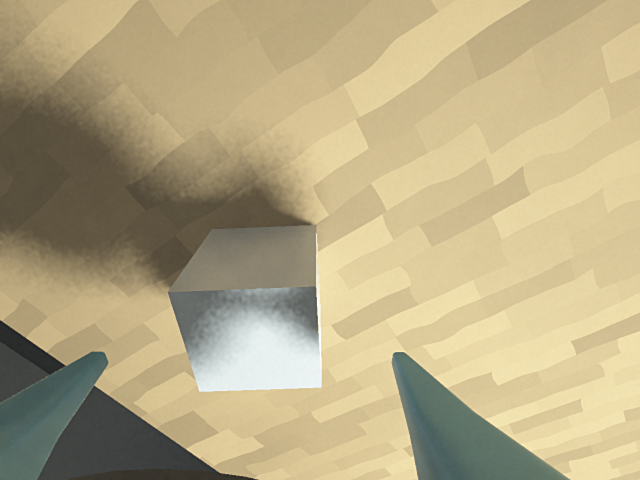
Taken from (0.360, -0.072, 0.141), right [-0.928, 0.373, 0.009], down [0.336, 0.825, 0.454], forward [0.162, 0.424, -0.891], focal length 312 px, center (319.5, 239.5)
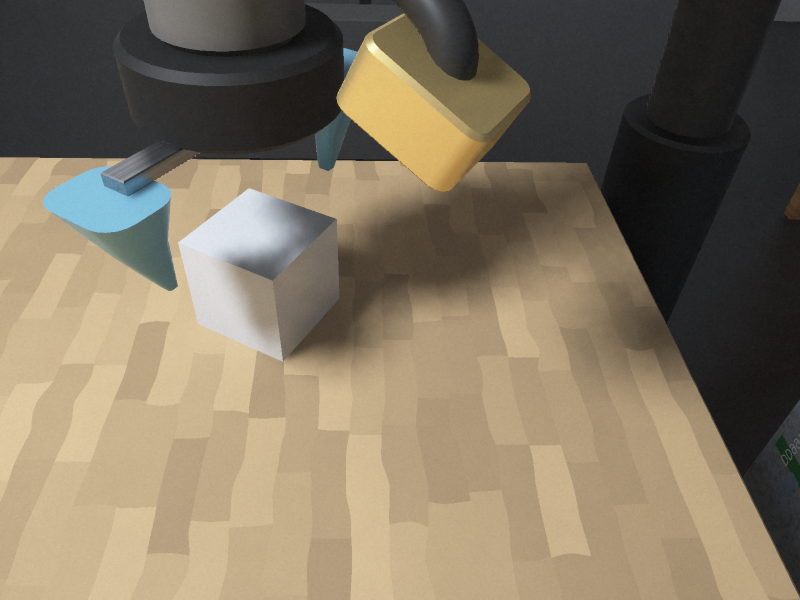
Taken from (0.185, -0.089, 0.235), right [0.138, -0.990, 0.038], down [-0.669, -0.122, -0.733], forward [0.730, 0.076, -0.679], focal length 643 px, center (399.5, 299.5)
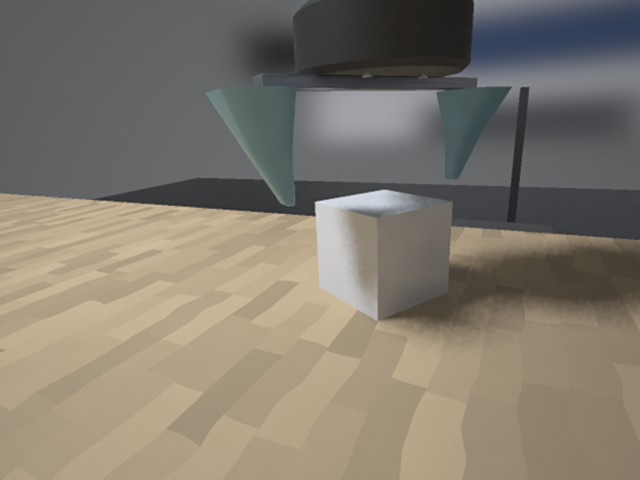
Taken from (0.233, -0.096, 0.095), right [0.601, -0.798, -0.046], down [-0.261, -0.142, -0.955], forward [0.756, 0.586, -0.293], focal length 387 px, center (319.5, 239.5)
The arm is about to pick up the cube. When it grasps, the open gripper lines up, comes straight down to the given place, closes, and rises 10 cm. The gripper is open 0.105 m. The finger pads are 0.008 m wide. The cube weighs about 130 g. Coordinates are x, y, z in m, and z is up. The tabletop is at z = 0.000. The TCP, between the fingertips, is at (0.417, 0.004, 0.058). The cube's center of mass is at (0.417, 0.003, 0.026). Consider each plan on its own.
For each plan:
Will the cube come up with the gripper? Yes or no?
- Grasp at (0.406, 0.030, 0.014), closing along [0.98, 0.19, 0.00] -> No
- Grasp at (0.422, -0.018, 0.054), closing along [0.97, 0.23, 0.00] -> No
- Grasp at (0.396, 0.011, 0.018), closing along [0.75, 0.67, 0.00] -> No
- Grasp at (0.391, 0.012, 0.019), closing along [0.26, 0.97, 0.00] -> Yes
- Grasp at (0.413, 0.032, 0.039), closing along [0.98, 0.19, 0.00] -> No
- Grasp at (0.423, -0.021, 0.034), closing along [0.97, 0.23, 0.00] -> No
